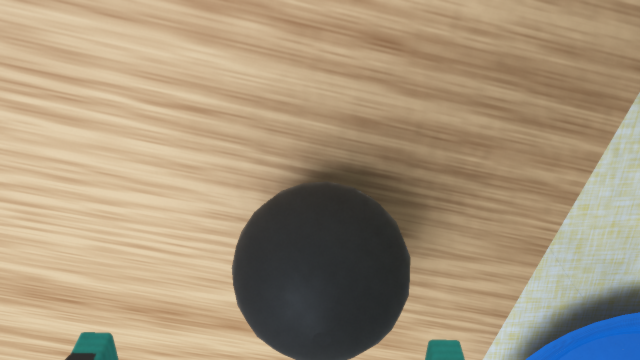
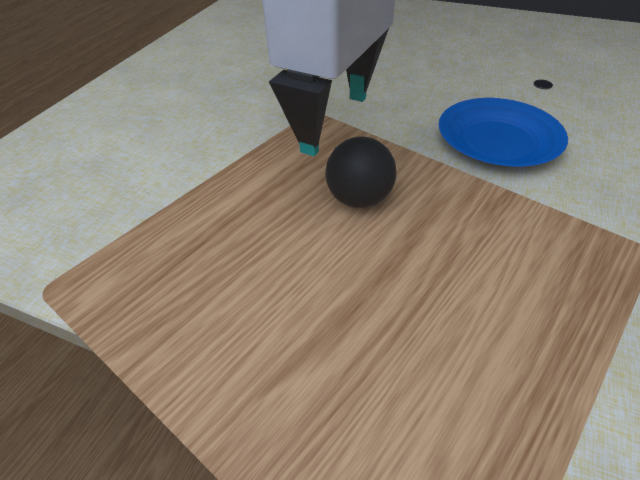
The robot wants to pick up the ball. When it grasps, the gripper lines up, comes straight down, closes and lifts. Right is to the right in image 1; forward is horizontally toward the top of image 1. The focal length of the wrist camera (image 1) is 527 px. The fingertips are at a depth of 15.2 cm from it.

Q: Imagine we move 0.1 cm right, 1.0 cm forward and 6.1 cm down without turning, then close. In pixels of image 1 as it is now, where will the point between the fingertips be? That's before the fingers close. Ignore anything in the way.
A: [286, 204]

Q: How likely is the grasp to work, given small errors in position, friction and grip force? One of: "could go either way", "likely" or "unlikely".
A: unlikely

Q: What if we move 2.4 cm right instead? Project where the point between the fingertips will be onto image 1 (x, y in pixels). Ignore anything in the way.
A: [355, 352]

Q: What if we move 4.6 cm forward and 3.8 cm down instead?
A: [274, 150]

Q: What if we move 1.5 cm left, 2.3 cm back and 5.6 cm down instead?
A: [246, 280]

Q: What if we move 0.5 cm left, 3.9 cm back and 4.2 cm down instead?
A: [271, 336]

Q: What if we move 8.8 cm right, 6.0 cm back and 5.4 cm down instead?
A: [489, 346]
